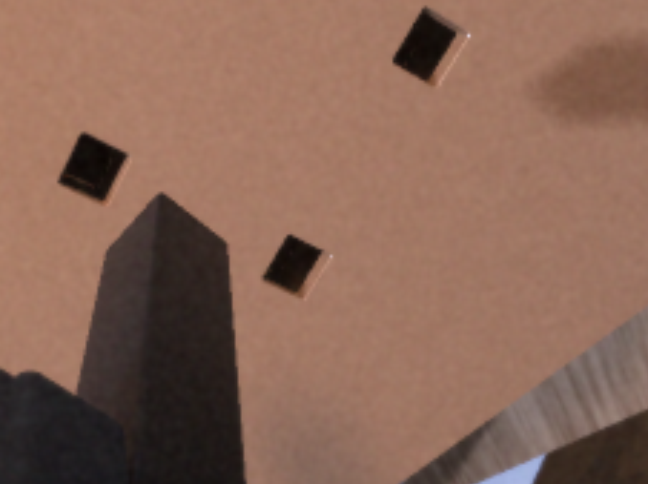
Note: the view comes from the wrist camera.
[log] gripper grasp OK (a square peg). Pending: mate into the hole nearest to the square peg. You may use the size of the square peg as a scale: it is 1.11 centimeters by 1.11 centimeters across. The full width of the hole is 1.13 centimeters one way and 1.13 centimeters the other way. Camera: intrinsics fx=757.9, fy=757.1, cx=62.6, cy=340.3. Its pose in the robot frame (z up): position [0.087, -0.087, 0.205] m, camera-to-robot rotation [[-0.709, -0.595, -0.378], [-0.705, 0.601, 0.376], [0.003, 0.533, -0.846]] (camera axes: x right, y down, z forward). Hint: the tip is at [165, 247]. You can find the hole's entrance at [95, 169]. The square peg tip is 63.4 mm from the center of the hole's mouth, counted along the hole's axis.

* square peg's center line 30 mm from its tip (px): [155, 394]
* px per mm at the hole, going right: 4.9
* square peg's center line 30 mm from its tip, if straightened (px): [236, 339]
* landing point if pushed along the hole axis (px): [100, 162]
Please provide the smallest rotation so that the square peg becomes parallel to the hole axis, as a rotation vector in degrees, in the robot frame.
[17, -1, -1]
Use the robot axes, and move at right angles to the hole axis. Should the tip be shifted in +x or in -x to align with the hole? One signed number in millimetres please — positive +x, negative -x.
-0.3
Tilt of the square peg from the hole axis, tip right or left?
right
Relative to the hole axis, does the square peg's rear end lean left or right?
left
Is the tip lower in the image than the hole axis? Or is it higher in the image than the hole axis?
higher
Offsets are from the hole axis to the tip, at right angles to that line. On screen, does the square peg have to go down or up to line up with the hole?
Down
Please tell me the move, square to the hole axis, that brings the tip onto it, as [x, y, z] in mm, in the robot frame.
[-0.3, 1.7, 0.3]
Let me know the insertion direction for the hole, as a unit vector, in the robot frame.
[-0.06, 0.17, -0.98]
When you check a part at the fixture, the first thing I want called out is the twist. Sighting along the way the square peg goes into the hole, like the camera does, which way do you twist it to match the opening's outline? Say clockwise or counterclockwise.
counterclockwise
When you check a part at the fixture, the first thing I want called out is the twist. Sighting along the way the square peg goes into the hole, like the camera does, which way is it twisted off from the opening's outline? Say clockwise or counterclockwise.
clockwise
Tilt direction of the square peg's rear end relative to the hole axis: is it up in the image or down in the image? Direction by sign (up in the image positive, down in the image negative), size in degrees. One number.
-11
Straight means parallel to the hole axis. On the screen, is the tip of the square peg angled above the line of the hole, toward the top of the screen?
Yes
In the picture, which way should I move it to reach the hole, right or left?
left
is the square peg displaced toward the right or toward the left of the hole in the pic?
toward the right
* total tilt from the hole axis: 17°
